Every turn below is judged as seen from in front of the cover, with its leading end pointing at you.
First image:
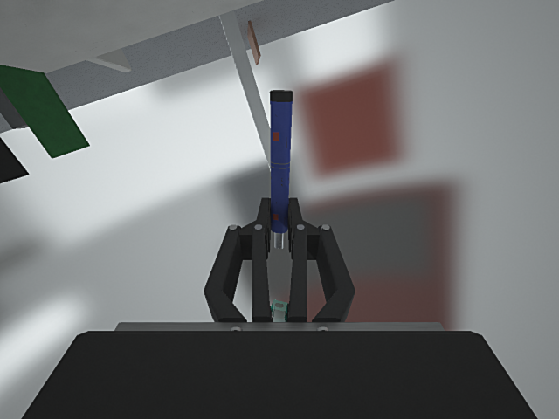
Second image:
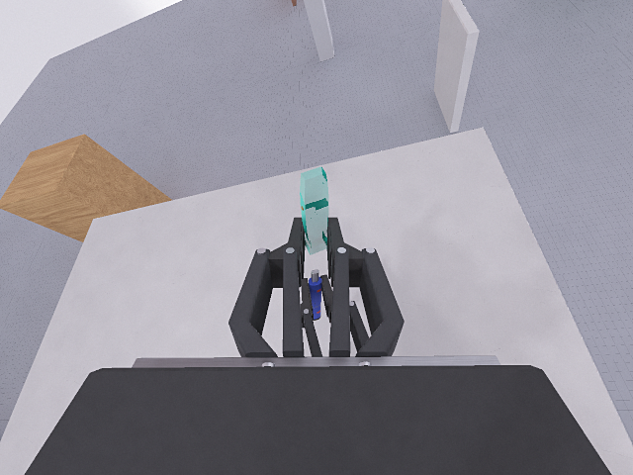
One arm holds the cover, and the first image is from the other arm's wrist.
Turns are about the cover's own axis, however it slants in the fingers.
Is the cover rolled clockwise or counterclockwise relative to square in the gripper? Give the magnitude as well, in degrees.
24° clockwise
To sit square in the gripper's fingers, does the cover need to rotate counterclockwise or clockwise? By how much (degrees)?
24° counterclockwise
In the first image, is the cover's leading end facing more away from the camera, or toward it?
Toward
